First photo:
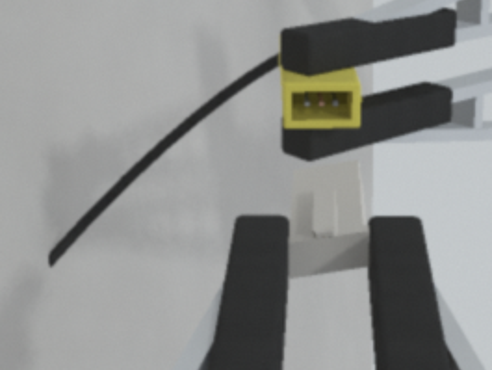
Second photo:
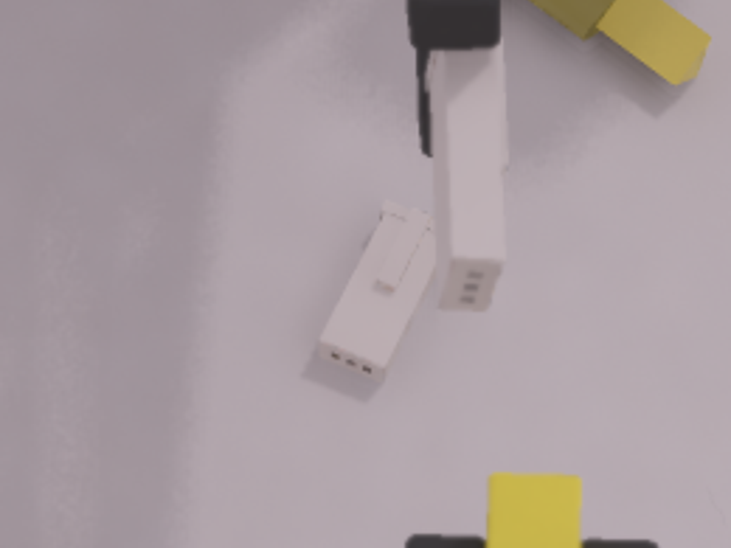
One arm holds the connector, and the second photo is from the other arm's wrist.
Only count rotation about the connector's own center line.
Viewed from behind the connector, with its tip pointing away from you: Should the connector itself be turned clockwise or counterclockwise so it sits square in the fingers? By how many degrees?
10° clockwise
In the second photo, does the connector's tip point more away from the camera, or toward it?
toward
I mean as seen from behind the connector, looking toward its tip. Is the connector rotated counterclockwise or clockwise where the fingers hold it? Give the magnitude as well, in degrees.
10° counterclockwise
